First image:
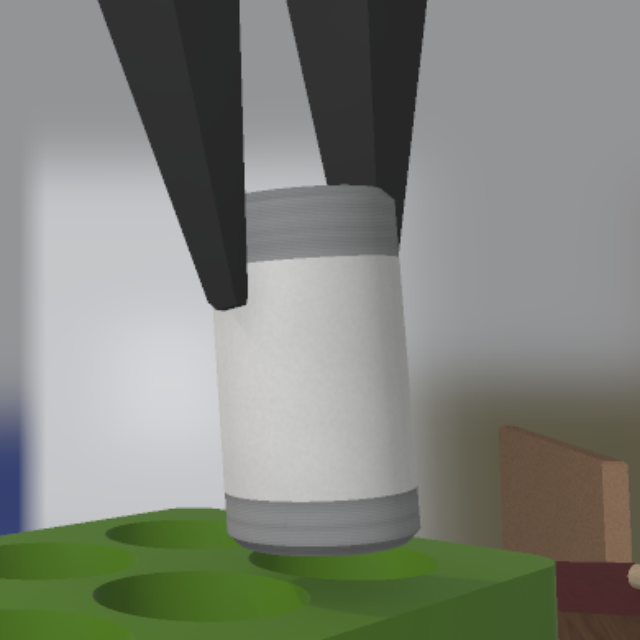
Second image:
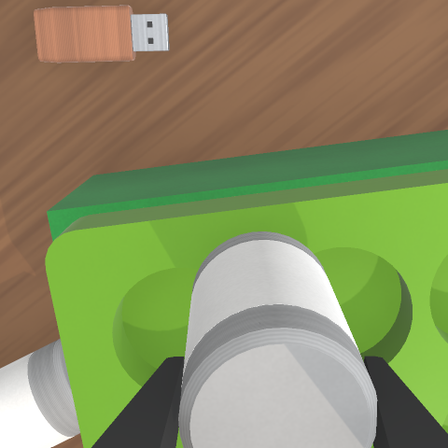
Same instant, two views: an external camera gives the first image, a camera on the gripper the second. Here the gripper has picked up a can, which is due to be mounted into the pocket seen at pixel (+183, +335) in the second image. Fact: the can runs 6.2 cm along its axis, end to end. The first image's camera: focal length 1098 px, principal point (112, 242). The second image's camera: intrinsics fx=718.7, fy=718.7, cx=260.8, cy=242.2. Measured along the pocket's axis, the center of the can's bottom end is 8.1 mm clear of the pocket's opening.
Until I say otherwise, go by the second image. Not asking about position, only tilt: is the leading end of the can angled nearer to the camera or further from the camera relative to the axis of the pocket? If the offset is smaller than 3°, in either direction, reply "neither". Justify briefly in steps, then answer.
Leading end at (260, 294)
50 mm back along its center line: (274, 391)
If it were straight, that would be at (264, 383)
The difference has a component of 7.0 px further from the camera
At about 5.01 px/mm, that's 7.0 / 5.01 = 1.4 mm
Its rear end leans asin(1.4 / 50) = 2° that way, so its leading end points nearer to the camera
Answer: neither
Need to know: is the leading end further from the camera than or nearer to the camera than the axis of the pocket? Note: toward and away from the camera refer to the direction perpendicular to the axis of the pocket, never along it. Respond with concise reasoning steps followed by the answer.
The second image: leading end at (260, 294), pocket at (183, 335)
The first image: leading end at (323, 539), pocket at (342, 559)
Let g be the gap along the axis, d the offset away from the second image's camera, and s the offset to the right in the second image
s ≈ 18.6 mm
In the second image it looks -14.0 mm out along the axis: 0.39 g + 0.92 d - 0.11 s = -14.0
In the first image it looks 3.4 mm out along the axis: 0.98 g + 0.14 d - 0.12 s = 3.4
Solving: g = 8.1 mm, d = -16.4 mm
Answer: nearer
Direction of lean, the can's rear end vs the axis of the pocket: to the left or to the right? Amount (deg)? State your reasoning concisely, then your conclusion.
Leading end at (260, 294)
50 mm back along its center line: (274, 391)
If it were straight, that would be at (264, 383)
The difference has a component of 11.4 px to the right
At about 5.45 px/mm, that's 11.4 / 5.45 = 2.1 mm
Its rear end leans asin(2.1 / 50) = 2° that way, so its leading end points to the left
Answer: 2° right
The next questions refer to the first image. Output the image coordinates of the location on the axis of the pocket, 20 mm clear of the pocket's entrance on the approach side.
(340, 458)
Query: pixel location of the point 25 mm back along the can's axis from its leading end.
(313, 399)
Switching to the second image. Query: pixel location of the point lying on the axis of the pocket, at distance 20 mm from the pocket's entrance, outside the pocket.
(176, 367)
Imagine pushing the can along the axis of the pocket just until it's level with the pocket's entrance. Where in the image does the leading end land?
(260, 284)
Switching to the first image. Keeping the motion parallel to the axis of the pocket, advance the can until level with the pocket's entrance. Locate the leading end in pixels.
(324, 586)
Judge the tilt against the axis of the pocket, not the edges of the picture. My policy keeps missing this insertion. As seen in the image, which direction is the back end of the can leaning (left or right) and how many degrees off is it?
Left, 3 degrees
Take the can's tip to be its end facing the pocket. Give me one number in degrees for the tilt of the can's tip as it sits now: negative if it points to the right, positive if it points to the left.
-3°
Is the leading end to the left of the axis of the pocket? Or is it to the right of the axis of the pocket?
left
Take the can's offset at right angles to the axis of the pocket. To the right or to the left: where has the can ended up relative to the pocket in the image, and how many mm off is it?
To the left, 3.5 mm
